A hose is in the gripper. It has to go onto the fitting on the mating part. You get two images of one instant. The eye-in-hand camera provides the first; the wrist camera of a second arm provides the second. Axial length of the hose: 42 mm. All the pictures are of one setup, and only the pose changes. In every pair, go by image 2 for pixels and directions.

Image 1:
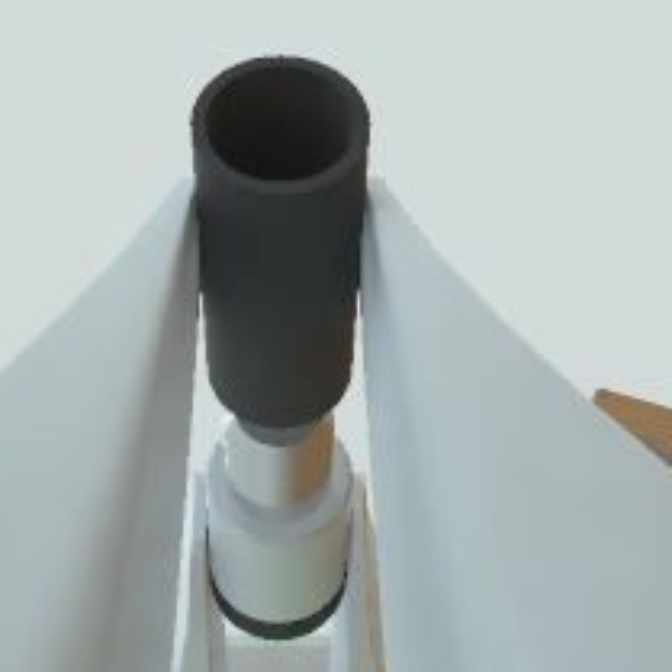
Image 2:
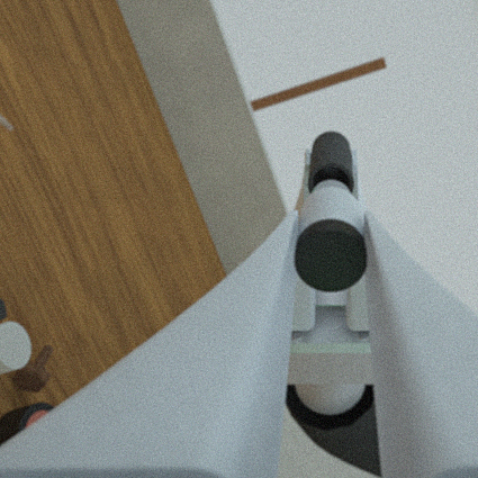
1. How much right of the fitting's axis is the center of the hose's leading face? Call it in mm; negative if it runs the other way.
0.0
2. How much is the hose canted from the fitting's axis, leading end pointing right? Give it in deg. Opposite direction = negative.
0.0
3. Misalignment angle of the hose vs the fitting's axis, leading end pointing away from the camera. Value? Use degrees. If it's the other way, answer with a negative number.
0.0
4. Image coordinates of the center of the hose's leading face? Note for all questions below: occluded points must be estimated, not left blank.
(331, 185)
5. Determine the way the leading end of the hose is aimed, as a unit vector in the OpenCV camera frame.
[0.02, 0.41, -0.91]
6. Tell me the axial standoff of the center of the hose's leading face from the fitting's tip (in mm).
9.0 mm

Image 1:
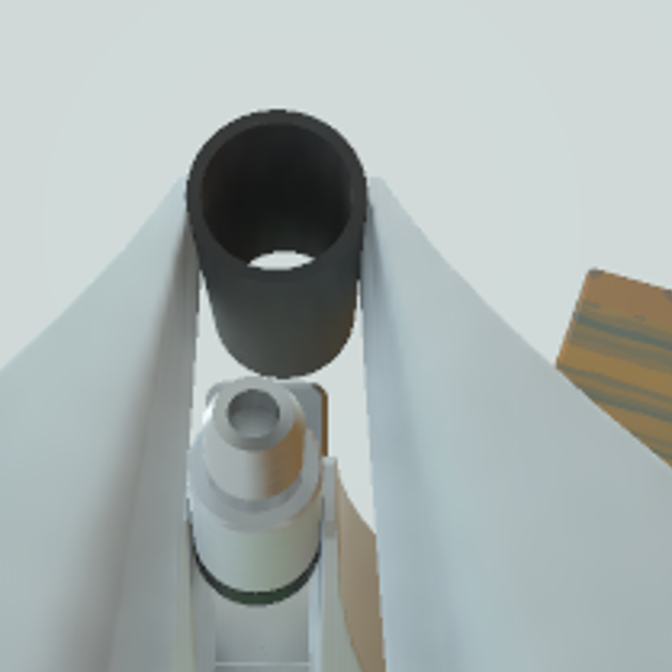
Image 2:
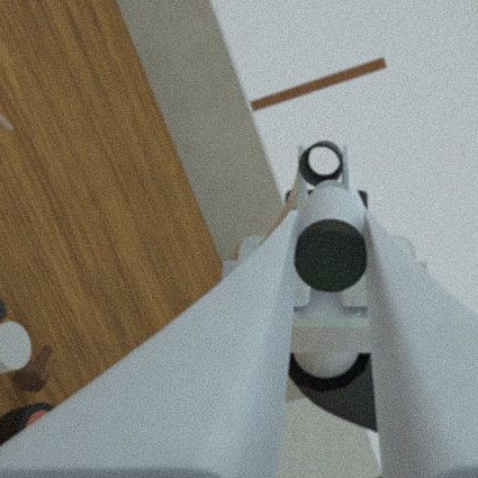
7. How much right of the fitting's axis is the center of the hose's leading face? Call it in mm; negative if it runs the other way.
-3.8
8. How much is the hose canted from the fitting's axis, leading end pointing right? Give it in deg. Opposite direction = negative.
-1.5
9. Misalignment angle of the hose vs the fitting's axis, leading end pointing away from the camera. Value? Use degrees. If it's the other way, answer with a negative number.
-14.2
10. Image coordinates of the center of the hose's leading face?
(320, 165)
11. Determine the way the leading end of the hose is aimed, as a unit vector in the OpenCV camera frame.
[0.00, 0.18, -0.98]
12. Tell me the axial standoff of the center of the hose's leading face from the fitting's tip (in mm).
21.9 mm

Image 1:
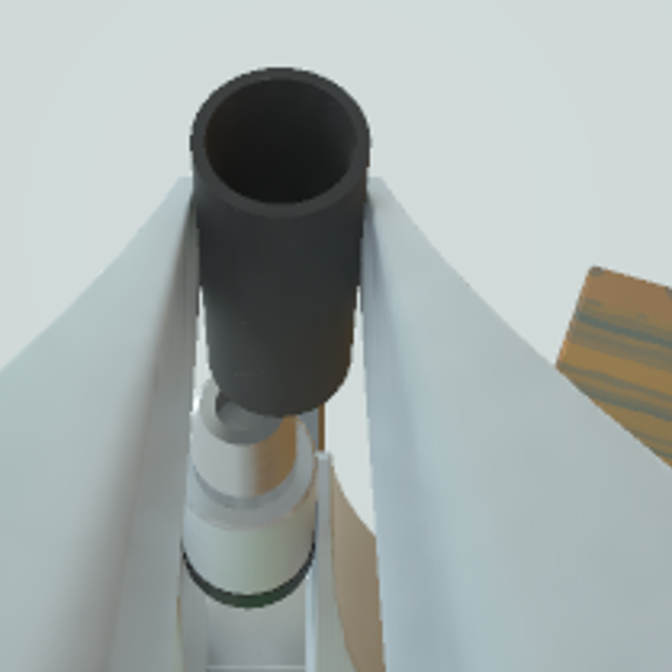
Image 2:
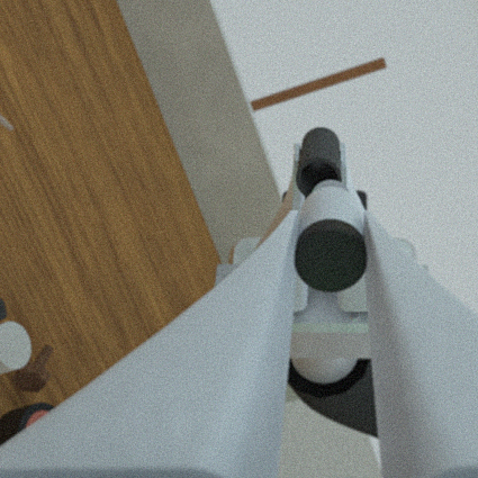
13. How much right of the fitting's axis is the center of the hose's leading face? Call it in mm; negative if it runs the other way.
-4.3
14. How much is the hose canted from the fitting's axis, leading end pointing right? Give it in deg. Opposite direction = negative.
0.0
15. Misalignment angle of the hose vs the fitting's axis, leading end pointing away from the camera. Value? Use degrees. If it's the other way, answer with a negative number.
0.0
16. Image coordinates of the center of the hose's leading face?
(318, 179)
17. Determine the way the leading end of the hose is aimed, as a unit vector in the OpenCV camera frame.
[0.02, 0.41, -0.91]
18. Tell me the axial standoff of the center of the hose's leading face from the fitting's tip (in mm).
11.5 mm
